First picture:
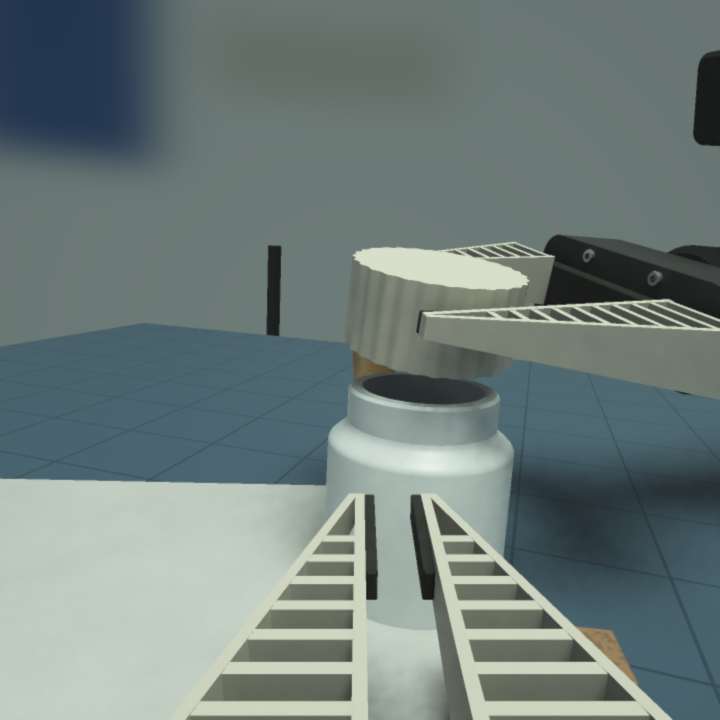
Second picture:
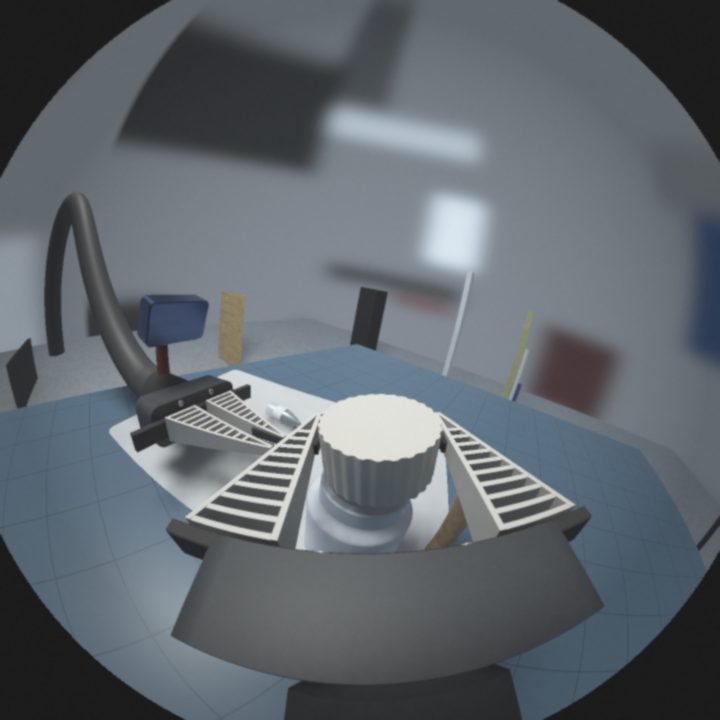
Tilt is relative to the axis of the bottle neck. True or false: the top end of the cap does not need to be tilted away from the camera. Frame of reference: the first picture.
False

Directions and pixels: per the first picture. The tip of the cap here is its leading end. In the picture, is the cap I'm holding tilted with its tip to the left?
Yes

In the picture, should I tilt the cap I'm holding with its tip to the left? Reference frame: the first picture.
No

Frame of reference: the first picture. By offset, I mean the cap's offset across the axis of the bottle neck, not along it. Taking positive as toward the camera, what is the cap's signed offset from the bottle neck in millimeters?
-3.3 mm

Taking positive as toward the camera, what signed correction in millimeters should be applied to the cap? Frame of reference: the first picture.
+3.3 mm
